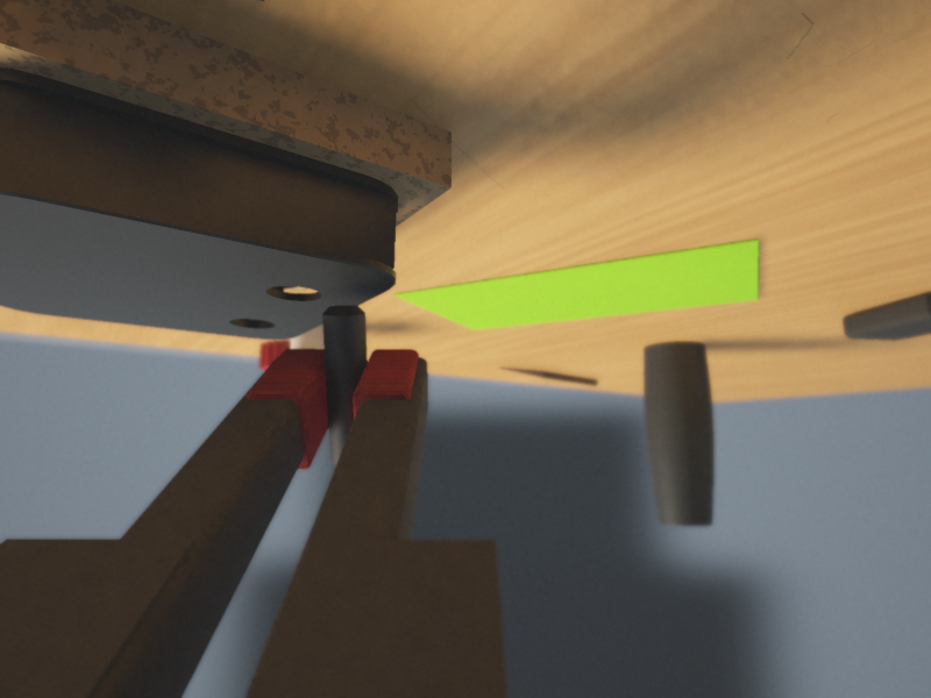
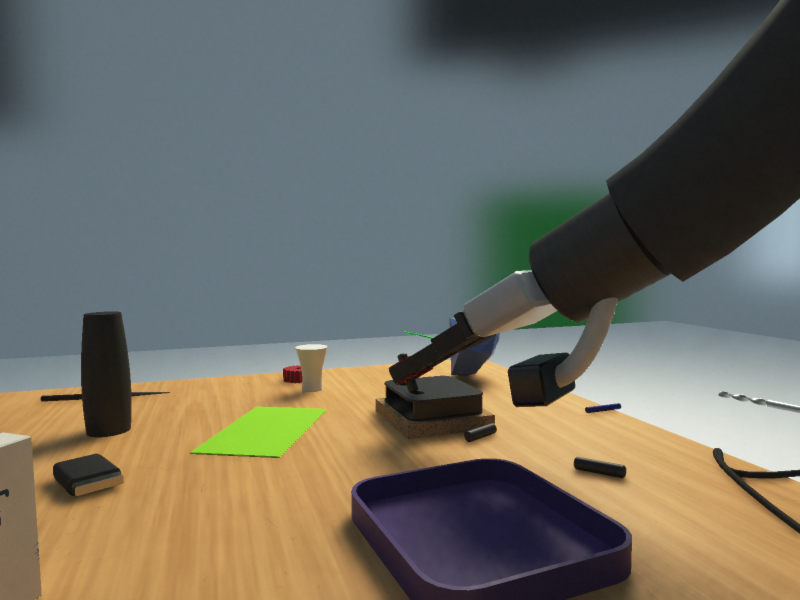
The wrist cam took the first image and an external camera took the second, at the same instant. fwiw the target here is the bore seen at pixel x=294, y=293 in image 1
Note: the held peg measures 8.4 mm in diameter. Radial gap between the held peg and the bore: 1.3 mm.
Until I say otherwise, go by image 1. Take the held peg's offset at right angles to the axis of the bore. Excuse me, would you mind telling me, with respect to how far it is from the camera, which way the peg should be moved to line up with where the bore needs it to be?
Farther from the camera

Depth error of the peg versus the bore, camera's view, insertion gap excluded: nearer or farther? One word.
nearer

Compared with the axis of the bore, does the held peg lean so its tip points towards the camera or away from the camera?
Towards

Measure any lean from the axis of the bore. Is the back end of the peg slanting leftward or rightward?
It slants rightward.

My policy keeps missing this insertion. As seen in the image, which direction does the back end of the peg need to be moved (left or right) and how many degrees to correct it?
Left, 6 degrees

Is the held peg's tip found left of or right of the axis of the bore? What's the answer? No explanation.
Right

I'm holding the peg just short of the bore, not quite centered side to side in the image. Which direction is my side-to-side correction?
Leftward.
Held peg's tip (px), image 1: (343, 306)
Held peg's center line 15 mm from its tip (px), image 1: (347, 380)
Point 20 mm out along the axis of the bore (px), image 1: (288, 391)
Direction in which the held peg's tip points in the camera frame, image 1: [-0.01, -0.98, -0.19]
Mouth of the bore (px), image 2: (417, 392)
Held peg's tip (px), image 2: (414, 391)
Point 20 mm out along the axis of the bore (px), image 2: (417, 369)
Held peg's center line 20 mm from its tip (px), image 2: (406, 368)
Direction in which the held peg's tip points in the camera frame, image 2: [0.31, 0.94, -0.13]
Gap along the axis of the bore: 3.6 mm
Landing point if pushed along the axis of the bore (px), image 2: (414, 396)
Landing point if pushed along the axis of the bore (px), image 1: (344, 288)
